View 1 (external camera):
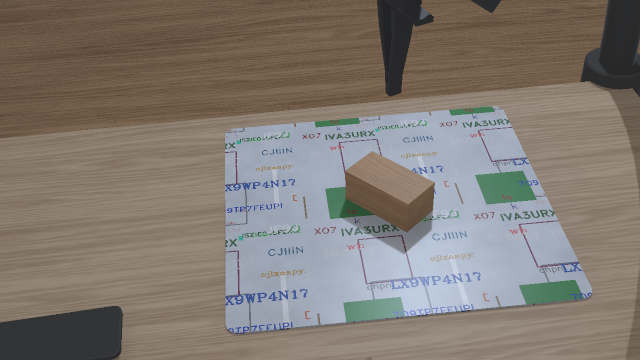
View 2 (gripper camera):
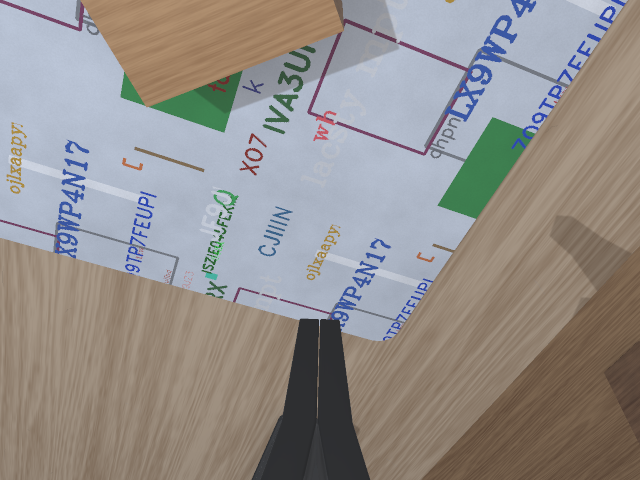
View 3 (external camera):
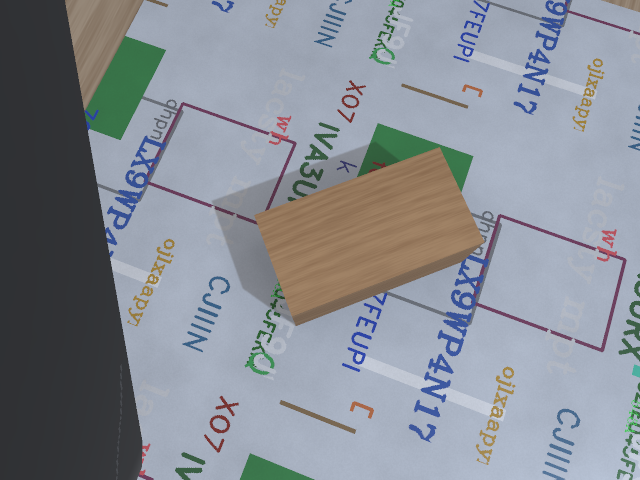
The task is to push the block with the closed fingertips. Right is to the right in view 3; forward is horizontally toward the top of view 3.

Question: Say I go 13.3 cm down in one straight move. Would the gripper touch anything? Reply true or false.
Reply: false
